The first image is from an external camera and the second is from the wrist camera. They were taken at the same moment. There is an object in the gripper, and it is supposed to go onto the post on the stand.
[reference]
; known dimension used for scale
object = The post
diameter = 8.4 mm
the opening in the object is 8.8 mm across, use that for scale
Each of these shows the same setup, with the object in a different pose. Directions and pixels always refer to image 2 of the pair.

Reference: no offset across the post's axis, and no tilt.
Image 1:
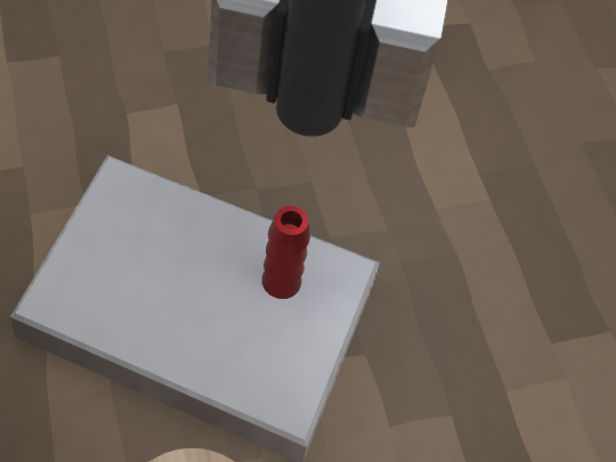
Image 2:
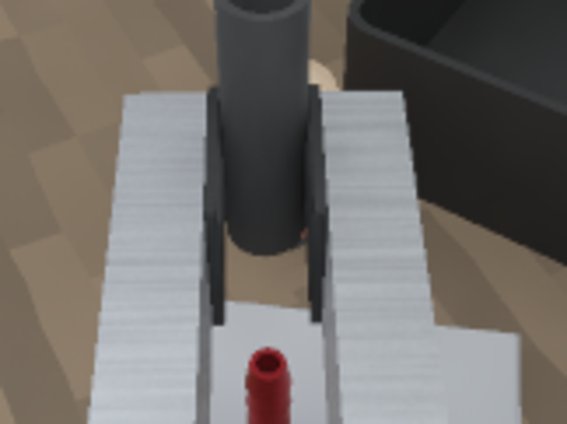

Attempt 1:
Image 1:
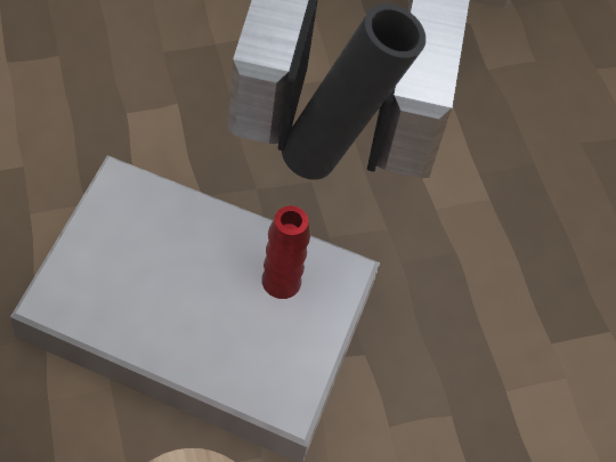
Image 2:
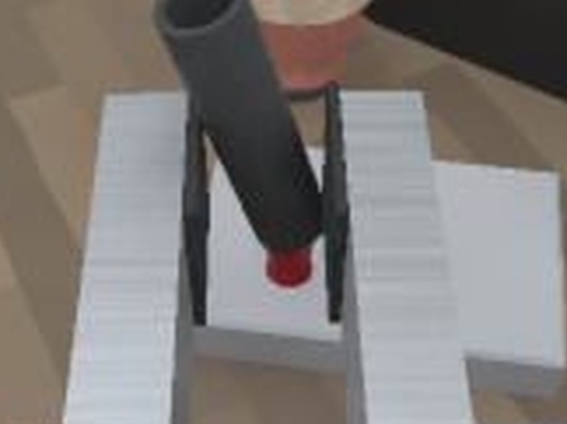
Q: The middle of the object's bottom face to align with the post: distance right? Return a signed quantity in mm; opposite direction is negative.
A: -0.3
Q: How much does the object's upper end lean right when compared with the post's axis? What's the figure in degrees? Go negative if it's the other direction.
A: -15
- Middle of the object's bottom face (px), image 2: (291, 223)
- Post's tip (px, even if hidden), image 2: (290, 171)
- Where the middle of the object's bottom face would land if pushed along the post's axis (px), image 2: (291, 237)
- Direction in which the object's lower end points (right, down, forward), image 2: [0.25, 0.60, 0.76]

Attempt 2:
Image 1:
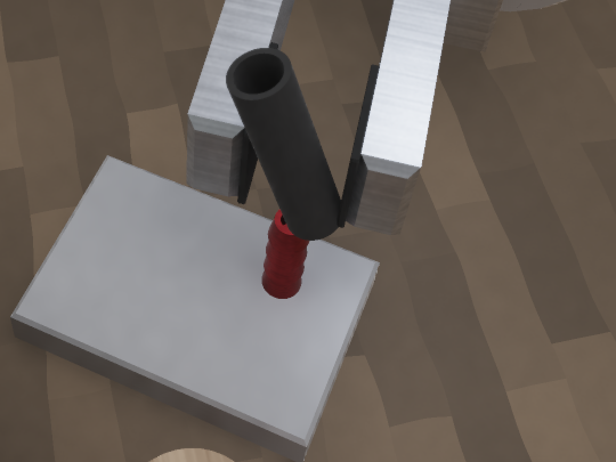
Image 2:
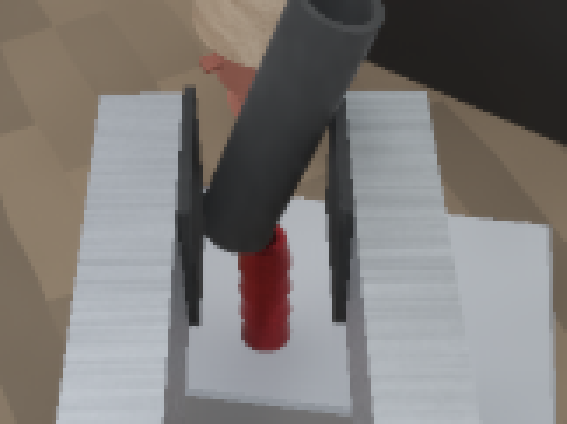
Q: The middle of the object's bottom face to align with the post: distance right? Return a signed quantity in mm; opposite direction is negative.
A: +4.4
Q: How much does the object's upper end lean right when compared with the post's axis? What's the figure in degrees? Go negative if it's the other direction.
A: +19
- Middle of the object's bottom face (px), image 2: (234, 224)
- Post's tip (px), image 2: (264, 237)
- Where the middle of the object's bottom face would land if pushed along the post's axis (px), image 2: (235, 238)
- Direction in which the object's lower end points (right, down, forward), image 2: [-0.33, 0.62, 0.71]
